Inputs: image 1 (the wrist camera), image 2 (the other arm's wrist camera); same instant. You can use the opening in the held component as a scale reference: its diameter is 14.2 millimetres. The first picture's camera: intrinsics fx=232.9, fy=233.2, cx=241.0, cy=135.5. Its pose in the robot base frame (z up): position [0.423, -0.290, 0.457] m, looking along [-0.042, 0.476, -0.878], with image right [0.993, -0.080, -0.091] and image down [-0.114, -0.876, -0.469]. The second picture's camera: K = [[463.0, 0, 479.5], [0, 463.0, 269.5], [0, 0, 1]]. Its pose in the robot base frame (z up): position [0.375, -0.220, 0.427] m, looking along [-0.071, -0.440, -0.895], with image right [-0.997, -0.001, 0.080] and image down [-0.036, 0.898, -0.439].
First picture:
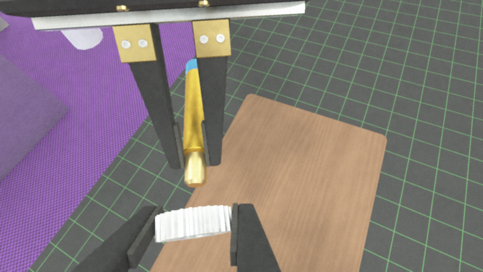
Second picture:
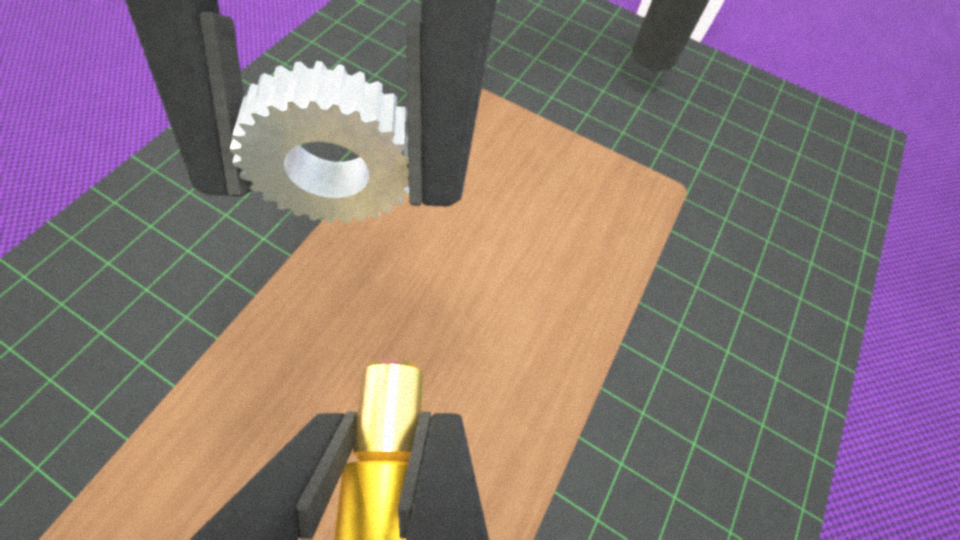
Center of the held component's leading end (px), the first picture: (194, 213)
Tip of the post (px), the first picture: (195, 185)
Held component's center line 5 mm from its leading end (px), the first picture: (195, 225)
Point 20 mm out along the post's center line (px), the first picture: (195, 219)
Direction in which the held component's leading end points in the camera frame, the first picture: [-0.14, -0.90, 0.41]
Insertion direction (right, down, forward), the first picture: [-0.08, -0.88, 0.47]
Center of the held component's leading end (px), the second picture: (327, 171)
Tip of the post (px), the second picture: (394, 363)
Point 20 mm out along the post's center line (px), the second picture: (400, 284)
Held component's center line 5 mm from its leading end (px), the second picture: (330, 150)
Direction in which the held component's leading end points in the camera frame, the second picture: [0.06, 0.86, -0.50]
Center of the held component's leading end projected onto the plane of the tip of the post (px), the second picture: (304, 295)
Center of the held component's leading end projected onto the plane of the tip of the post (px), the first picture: (195, 159)
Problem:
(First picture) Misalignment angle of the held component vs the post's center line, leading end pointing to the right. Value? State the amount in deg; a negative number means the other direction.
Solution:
-4
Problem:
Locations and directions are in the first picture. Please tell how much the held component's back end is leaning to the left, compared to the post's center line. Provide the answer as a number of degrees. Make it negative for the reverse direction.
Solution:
-4
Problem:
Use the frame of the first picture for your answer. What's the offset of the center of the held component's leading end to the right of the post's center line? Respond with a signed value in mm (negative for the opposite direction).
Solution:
0
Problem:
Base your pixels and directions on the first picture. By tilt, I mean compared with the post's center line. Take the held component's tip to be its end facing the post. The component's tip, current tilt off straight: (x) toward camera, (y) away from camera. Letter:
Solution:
x
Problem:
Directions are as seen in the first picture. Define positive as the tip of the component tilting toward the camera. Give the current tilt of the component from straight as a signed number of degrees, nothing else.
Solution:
3
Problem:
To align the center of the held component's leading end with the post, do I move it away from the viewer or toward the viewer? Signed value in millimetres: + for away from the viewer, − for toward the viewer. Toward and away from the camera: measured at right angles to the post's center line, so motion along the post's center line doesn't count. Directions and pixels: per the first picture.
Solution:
40
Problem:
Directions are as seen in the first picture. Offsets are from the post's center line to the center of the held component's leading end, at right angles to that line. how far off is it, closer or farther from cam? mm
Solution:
closer, 40 mm
